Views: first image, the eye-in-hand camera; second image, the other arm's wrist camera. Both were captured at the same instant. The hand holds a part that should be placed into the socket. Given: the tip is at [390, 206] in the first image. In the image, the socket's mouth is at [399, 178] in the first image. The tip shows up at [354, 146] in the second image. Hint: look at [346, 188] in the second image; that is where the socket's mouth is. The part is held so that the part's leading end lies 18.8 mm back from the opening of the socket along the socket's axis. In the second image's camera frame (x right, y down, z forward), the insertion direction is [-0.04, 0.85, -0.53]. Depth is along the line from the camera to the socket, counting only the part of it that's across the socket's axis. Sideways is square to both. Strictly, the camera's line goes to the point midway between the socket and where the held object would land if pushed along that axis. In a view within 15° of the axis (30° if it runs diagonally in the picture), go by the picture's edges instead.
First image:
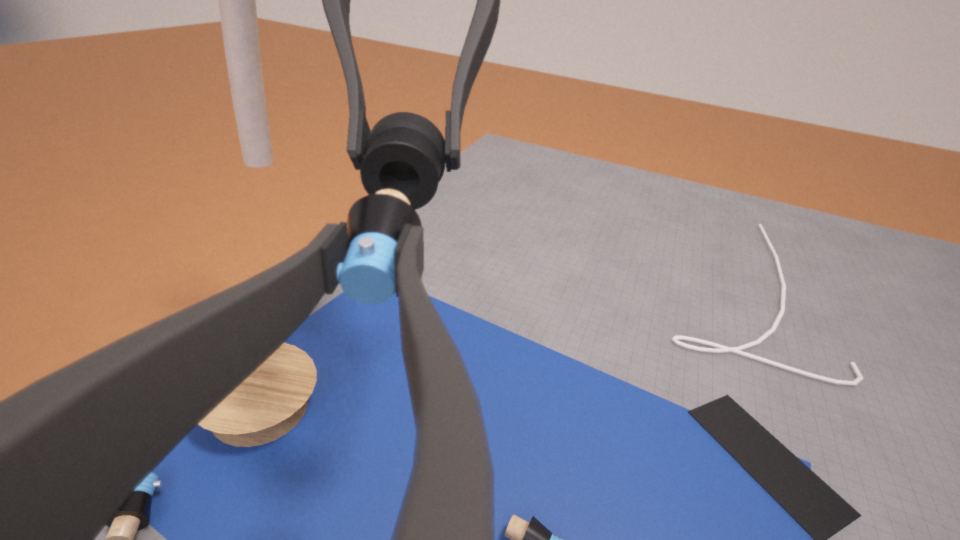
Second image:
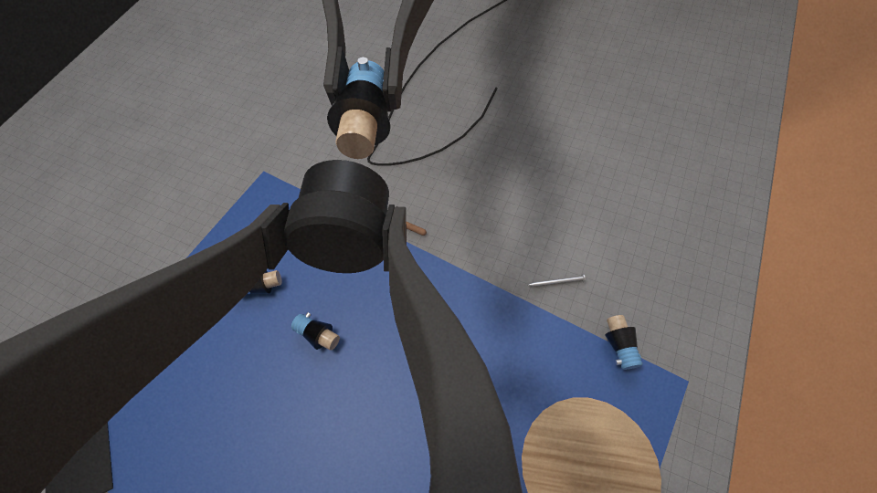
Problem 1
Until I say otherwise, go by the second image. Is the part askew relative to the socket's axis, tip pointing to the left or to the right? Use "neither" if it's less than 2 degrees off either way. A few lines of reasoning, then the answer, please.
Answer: Tip at [354, 146]
30 mm back along its center line: [365, 90]
If it were straight, that would be at [365, 90]
The difference has a component of 0.0 px to the right
At about 2.65 px/mm, that's 0.0 / 2.65 = 0.0 mm
Its back end leans asin(0.0 / 30) = 0° that way
So: neither
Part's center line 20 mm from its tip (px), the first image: [379, 243]
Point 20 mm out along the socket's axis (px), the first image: [390, 209]
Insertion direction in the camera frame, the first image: [0.02, -0.64, 0.76]
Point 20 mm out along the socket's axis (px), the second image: [355, 144]
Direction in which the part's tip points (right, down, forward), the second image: [-0.04, 0.85, -0.53]
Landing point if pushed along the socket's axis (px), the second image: [346, 187]
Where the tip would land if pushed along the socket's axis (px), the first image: [399, 177]
